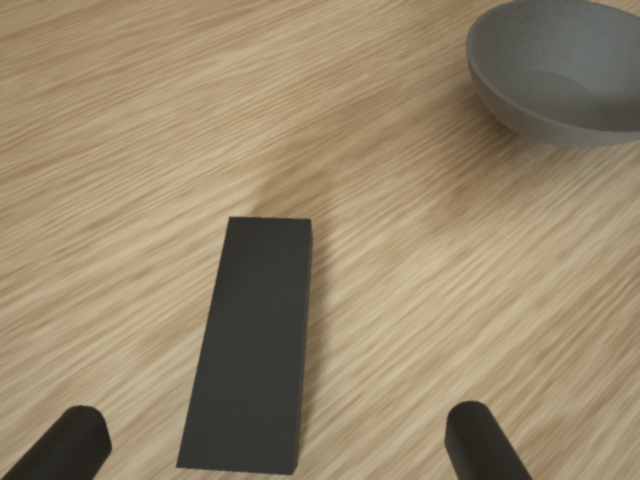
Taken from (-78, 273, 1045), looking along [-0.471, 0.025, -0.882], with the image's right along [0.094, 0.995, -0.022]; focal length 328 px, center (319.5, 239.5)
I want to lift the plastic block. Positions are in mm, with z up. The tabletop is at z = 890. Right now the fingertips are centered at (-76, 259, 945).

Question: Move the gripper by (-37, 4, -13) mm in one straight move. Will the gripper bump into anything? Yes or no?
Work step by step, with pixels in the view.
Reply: Path of the gripper's tip: (276, 427) to (289, 305)
Height above the table: 55 mm to 42 mm
Nothing is in the way.
Answer: No
